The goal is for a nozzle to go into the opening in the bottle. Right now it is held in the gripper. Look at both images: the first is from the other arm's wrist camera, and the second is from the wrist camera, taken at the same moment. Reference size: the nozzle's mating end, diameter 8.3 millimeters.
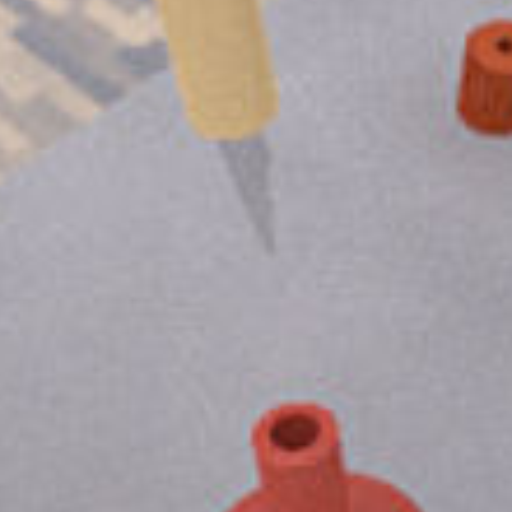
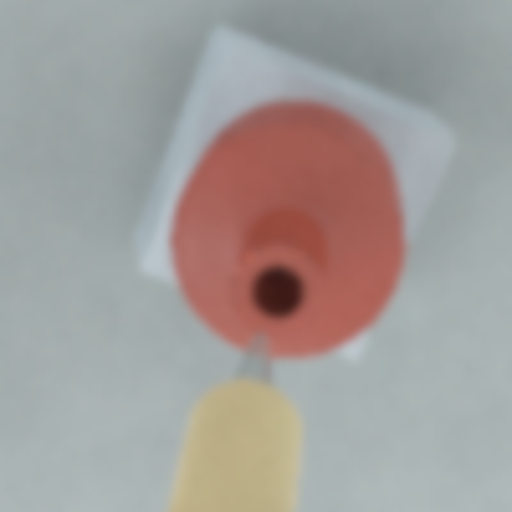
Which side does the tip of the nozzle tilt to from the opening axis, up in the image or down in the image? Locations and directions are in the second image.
Up
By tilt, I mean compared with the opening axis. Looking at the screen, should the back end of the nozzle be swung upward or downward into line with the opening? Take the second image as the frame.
upward
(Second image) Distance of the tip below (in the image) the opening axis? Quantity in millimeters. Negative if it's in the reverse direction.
-3
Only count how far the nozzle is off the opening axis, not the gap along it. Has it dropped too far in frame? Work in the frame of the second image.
No
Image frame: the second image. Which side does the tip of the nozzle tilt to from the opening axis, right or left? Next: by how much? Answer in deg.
0°
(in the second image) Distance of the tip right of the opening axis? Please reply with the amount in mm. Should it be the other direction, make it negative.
0
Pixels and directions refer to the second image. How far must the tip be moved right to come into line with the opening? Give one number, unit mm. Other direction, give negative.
0
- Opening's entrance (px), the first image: x=294, y=431
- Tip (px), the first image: x=269, y=251
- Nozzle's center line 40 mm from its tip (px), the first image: x=218, y=47
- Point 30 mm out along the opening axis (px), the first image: x=270, y=298
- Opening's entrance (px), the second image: x=277, y=292
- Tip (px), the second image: x=260, y=337
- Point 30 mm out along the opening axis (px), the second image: x=266, y=346
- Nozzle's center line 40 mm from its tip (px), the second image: x=238, y=473
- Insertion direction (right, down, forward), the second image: [0.05, -0.39, 0.92]
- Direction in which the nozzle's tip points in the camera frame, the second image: [0.05, -0.49, 0.87]
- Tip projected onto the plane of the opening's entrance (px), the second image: x=275, y=272
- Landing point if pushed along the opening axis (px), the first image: x=299, y=417
